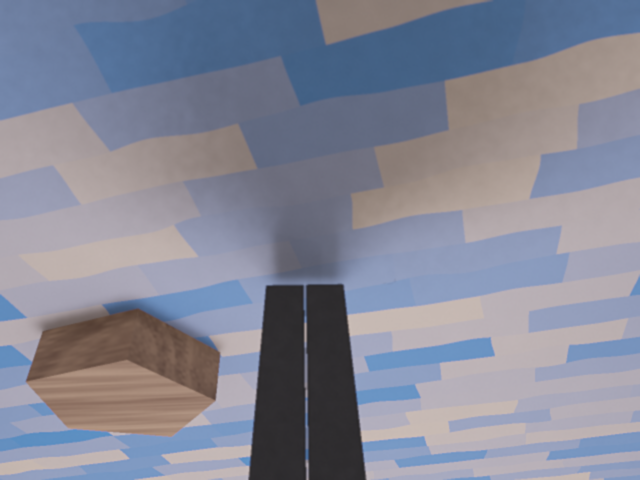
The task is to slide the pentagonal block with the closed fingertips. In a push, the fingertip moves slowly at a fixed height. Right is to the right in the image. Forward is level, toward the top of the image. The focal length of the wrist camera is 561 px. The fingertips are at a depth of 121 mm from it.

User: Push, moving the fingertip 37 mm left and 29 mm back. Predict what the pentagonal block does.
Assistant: It slides along with almost no turn.

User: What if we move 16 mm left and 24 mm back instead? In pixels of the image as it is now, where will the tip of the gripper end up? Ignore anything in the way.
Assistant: (242, 362)
